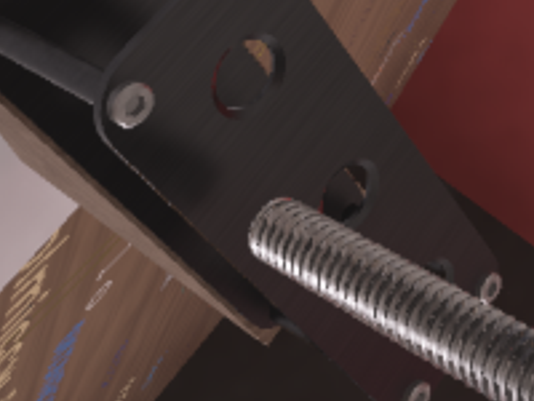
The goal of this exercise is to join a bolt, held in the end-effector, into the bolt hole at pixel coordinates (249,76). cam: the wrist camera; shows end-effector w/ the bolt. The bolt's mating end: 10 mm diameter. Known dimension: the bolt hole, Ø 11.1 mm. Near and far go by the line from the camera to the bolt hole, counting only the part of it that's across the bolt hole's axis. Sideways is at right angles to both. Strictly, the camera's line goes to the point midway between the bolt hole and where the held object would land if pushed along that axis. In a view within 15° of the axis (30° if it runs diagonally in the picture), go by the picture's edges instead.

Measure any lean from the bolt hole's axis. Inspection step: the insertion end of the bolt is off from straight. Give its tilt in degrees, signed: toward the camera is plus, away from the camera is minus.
-2°

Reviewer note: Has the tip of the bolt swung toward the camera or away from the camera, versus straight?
The tip has swung 2° away from the camera.

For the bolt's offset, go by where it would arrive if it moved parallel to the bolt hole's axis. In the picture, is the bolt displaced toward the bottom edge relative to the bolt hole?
Yes
